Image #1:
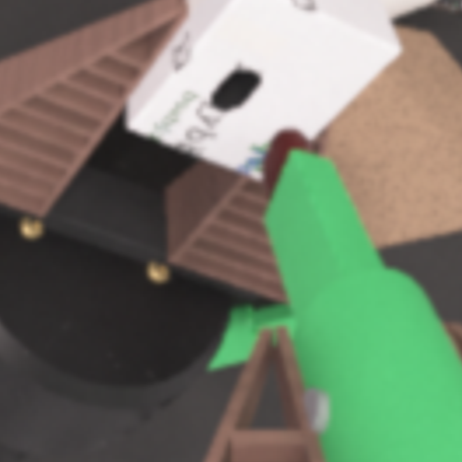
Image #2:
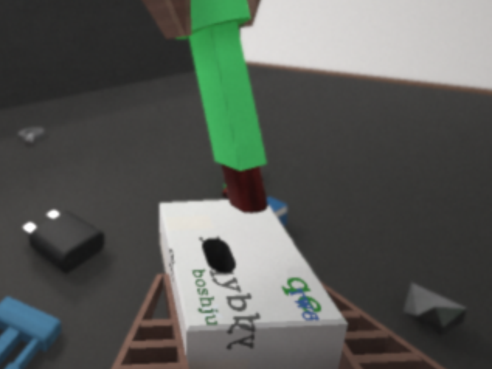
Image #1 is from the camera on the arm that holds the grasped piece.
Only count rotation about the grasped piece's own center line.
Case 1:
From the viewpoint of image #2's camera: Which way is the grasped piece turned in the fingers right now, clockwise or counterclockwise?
clockwise
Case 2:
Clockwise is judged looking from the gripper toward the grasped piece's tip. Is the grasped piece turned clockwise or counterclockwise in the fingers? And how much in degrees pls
19 degrees clockwise
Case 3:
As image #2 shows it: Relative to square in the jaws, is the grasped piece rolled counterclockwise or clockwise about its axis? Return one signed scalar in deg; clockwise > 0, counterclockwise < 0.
19
